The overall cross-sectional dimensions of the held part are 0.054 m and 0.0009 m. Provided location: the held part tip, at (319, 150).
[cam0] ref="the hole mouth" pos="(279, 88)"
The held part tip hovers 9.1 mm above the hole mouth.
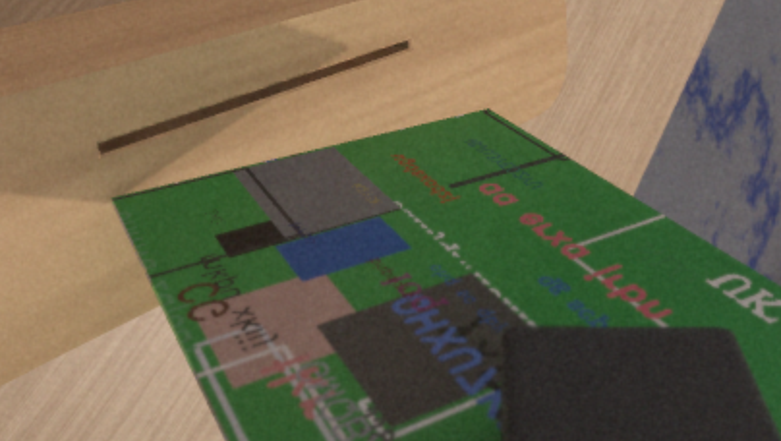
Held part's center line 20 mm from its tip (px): (386, 213)
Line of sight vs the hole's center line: 40°
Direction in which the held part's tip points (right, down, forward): [-0.51, -0.23, 0.83]
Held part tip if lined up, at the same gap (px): (322, 98)
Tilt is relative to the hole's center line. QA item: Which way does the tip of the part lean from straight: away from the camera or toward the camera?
The tip leans 15° away from the camera.
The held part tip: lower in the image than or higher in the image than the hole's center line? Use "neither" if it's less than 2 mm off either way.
Lower
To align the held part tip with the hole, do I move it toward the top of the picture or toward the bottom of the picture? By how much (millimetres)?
6.9 mm up
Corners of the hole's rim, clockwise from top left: (106, 141), (406, 41), (406, 50), (108, 153)
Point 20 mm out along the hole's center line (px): (380, 111)
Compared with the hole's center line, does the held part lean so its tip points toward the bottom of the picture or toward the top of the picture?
Up
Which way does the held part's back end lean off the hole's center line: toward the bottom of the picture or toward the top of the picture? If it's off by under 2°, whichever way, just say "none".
Down
